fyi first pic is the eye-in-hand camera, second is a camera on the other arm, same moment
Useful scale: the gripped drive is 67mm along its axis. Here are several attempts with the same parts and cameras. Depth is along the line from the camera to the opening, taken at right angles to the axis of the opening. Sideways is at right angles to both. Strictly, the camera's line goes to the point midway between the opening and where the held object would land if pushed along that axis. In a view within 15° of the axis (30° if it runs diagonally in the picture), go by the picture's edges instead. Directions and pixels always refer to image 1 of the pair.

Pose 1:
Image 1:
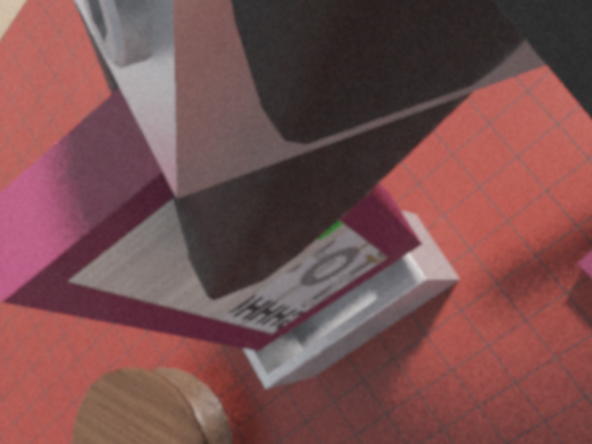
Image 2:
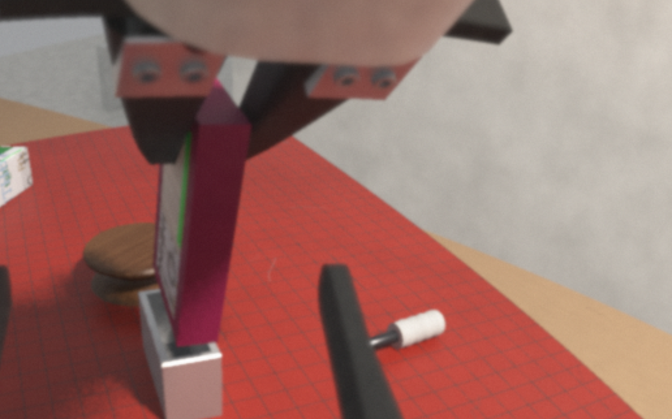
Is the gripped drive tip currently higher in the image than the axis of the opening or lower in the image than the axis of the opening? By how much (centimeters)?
Higher, 0.5 cm
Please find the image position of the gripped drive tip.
(322, 274)
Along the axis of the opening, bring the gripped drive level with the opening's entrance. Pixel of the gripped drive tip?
(348, 275)

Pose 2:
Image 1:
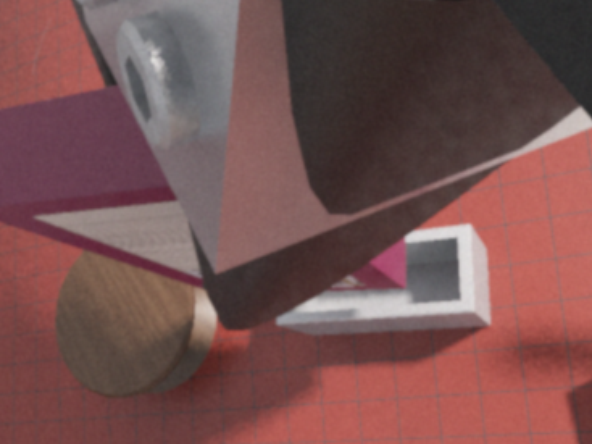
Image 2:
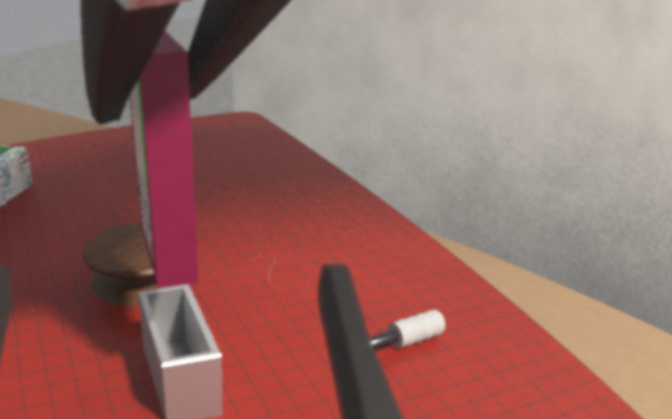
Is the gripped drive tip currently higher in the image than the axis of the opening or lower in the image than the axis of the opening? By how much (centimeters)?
Lower, 0.3 cm
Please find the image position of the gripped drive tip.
(308, 262)
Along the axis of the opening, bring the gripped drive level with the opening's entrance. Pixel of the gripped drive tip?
(343, 281)
